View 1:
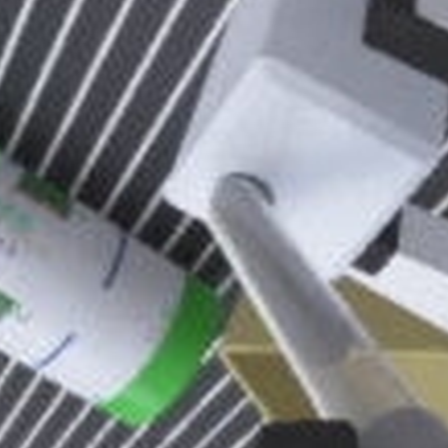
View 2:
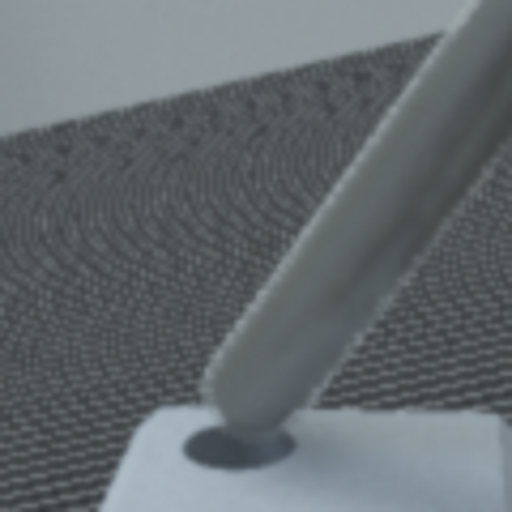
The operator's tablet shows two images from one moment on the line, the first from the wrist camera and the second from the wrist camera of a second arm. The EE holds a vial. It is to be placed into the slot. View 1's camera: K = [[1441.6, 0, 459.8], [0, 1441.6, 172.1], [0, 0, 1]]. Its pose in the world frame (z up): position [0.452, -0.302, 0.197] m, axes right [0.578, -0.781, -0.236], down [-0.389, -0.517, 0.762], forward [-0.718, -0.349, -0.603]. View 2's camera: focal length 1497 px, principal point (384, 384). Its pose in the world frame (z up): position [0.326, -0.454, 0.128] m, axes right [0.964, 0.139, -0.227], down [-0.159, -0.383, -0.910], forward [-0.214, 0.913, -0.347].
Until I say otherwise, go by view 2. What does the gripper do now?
Tilt the vial's tail end 32° to the left and 14° away from the viewer, pivoting on its tip. Shift the vial 0.7 mm to the right and 1.8 mm toward the viewer. Then guide it straight in.
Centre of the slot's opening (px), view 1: (243, 196)
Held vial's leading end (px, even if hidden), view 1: (228, 199)
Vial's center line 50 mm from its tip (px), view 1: (312, 325)
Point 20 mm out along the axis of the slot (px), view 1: (211, 299)
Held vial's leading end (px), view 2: (228, 426)
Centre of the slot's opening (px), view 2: (238, 445)
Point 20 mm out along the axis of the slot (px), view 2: (229, 198)
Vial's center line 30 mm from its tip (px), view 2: (446, 134)
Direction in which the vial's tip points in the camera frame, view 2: [-0.56, 0.70, 0.45]
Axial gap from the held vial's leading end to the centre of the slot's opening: 0.9 mm
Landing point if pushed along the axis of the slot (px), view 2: (229, 436)
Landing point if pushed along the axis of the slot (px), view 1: (229, 195)
